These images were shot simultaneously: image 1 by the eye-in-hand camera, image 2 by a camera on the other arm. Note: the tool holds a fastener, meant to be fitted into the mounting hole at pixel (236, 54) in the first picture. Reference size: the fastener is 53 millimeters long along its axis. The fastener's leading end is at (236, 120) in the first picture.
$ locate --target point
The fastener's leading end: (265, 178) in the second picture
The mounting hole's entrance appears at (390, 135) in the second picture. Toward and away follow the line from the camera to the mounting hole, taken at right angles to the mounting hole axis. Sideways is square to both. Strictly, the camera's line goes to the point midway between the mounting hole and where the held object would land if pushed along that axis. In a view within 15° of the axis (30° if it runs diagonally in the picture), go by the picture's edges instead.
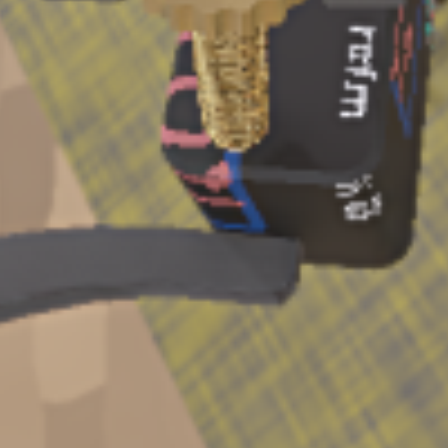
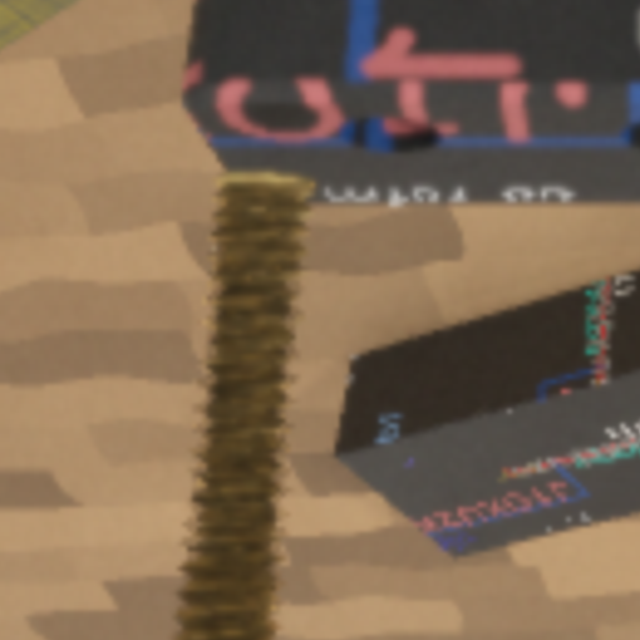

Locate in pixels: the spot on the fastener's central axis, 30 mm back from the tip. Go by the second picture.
(229, 594)

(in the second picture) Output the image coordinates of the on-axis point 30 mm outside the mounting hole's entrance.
(361, 548)

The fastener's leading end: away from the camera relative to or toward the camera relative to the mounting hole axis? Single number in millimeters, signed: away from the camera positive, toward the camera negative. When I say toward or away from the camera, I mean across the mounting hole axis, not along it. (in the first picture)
-9.4

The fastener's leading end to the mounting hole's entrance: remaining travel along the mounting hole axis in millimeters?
2.9 mm

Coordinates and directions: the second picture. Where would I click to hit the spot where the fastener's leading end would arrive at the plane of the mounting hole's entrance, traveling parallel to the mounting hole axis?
(268, 143)

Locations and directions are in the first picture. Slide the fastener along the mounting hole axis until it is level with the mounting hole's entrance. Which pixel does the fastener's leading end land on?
(240, 129)

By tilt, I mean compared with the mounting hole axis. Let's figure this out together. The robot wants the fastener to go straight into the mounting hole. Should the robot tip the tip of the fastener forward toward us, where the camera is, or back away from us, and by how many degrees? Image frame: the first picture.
Forward toward us, 6.7 degrees.

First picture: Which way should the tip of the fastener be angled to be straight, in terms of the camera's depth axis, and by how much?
Toward the camera, 6.7°

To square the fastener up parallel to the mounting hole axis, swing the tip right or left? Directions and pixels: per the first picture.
Right

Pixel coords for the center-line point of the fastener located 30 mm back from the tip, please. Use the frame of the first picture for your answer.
(227, 19)

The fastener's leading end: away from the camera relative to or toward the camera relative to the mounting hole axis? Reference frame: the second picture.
Away

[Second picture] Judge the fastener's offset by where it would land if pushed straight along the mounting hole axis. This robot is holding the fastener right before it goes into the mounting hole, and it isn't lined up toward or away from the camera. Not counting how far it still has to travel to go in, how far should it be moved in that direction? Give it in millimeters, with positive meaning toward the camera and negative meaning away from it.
+3.8 mm

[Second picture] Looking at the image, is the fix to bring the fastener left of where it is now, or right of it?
The fix is to bring it right.

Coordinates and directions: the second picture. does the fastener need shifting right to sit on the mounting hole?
yes
